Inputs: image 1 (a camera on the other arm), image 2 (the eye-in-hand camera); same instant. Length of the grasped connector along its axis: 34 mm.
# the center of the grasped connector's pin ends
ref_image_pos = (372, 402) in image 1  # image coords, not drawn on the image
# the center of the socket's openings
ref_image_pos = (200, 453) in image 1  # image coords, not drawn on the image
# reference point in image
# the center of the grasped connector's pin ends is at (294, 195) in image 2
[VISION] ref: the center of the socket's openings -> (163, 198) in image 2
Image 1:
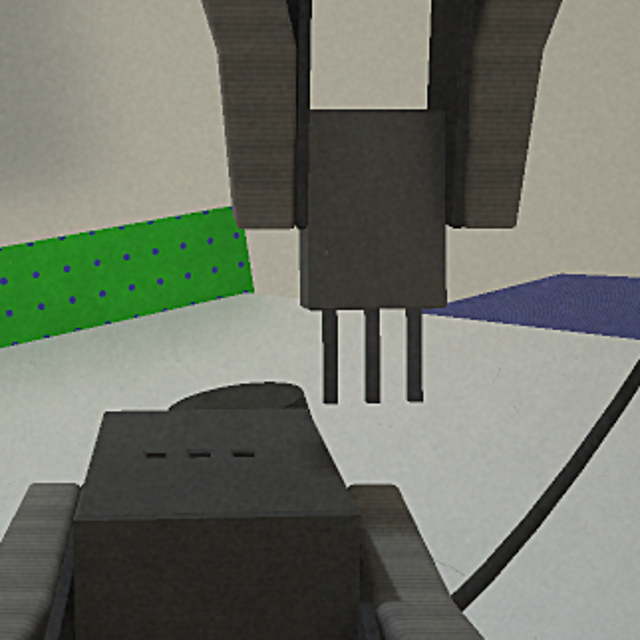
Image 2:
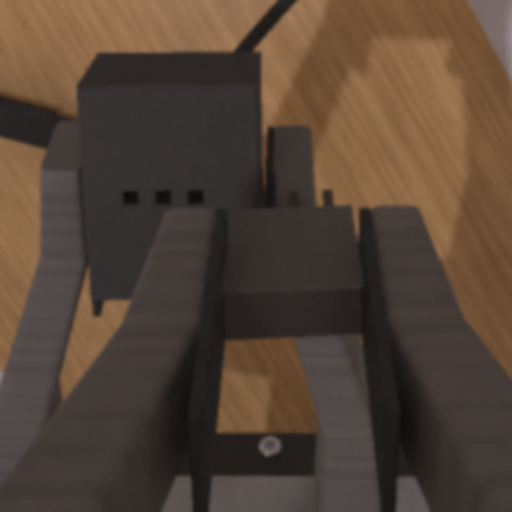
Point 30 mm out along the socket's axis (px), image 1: (199, 192)
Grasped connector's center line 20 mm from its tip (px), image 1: (371, 234)
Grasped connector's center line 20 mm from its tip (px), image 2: (293, 256)
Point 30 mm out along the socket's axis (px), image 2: (129, 316)
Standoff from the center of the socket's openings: 4.9 mm
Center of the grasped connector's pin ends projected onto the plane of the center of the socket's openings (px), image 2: (294, 180)
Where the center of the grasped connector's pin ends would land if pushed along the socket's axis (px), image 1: (372, 442)
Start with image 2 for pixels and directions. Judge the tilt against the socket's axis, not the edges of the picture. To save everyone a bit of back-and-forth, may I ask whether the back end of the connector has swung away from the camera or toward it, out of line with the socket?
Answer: Toward
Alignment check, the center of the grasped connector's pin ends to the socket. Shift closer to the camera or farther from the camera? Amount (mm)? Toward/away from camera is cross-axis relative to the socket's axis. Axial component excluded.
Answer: 5.9 mm farther
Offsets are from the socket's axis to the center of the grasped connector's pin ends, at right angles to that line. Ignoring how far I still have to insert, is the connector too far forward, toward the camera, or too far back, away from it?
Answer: It's too far forward.
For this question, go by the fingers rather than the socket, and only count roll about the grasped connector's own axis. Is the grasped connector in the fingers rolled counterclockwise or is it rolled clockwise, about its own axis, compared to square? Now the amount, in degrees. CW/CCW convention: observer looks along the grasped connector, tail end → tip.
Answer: 2° counterclockwise
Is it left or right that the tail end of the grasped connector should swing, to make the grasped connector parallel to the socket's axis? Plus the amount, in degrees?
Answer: 1° right
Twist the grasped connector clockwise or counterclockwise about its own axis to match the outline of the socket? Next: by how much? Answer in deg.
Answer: 2° clockwise
